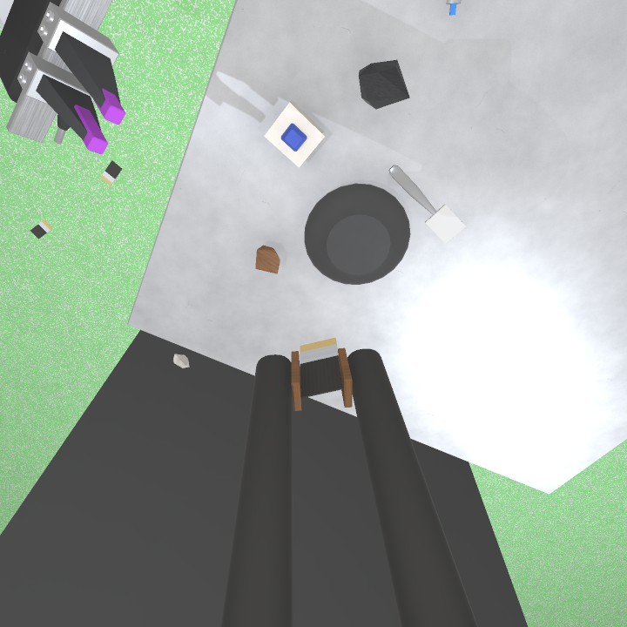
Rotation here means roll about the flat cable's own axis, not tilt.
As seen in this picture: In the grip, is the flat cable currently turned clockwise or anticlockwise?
anticlockwise

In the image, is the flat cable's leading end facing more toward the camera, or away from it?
away
